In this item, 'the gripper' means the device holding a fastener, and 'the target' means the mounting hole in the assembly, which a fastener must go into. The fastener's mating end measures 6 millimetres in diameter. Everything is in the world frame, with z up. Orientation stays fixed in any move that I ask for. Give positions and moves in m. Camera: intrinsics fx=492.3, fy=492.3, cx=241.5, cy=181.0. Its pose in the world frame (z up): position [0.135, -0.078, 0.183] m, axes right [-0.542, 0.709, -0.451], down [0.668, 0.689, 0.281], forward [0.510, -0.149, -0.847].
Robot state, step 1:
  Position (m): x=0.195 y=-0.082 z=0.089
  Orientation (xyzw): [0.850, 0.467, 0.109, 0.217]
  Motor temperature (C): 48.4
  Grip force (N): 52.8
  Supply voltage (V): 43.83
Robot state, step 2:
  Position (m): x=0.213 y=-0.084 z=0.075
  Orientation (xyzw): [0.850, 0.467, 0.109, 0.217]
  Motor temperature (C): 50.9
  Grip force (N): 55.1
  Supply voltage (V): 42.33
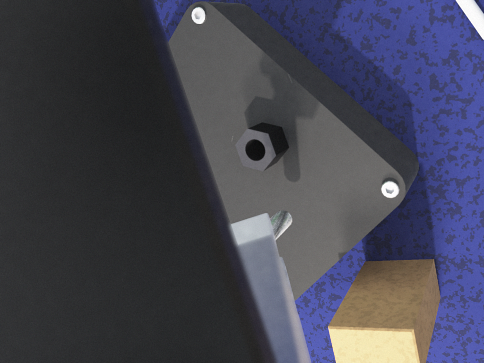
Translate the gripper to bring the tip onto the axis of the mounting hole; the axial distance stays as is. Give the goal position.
x=0.203 y=-0.106 z=0.075

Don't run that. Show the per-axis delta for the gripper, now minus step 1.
x=0.018 y=-0.002 z=-0.014

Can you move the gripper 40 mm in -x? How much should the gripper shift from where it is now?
x=-0.040 y=0.000 z=0.000

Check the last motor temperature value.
50.9 C
